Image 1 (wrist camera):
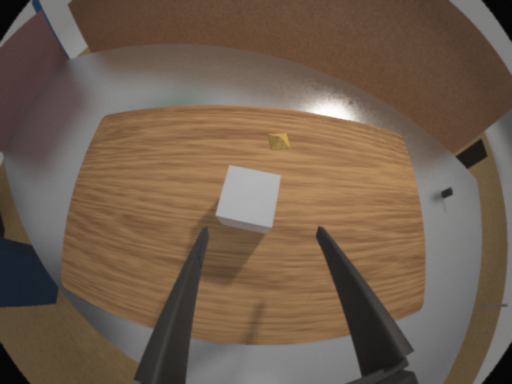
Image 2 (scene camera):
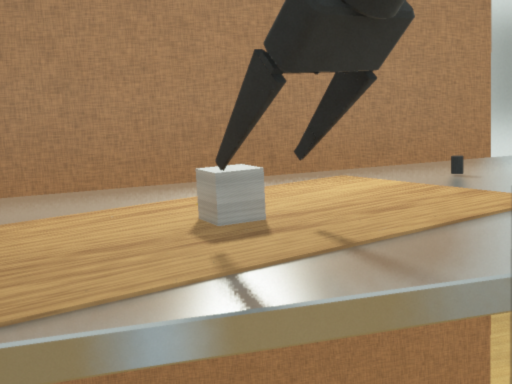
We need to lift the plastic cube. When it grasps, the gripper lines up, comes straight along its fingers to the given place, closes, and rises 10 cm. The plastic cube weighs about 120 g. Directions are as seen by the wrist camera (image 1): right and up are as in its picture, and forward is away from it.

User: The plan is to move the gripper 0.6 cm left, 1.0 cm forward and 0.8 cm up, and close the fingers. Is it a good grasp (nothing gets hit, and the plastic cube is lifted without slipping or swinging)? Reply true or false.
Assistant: false

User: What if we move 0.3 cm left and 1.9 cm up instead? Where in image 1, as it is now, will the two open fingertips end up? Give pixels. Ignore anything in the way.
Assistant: (204, 209) and (314, 209)

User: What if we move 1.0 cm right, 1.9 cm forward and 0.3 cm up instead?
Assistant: (224, 225) and (320, 223)

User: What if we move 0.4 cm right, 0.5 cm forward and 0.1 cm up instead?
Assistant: (214, 229) and (319, 228)

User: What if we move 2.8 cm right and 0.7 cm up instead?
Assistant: (241, 224) and (345, 222)
